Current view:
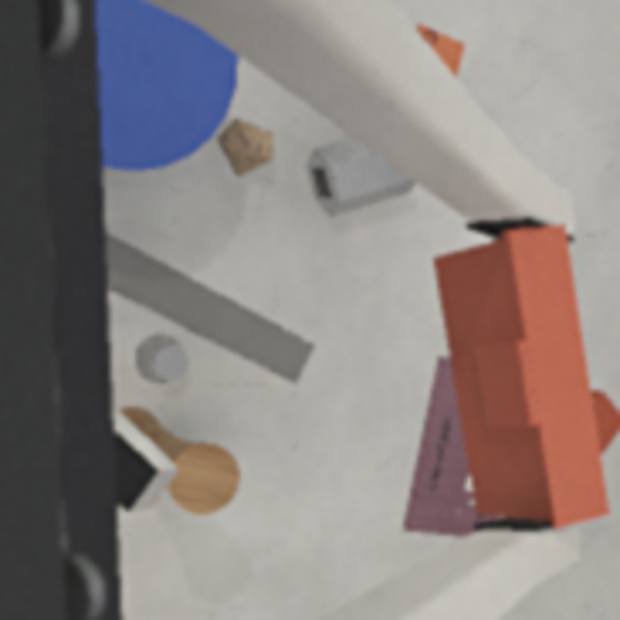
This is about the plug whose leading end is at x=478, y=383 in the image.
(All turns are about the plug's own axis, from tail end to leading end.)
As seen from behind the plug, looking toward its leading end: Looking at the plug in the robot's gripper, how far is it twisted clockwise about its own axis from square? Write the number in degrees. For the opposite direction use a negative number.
-9
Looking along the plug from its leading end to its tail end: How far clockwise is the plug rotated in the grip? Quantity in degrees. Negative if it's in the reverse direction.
9
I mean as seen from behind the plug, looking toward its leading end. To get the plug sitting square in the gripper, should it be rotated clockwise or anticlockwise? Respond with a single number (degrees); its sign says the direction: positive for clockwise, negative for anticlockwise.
9
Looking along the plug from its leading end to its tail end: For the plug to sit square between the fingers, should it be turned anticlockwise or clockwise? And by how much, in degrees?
Anticlockwise, 9 degrees
